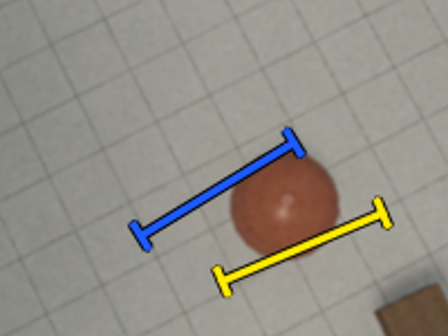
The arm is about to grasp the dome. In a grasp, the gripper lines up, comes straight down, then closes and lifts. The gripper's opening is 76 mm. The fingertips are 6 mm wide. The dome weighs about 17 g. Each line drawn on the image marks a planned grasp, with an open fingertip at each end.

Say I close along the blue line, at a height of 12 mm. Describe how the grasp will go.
A finger catches its edge, and pushes it aside.
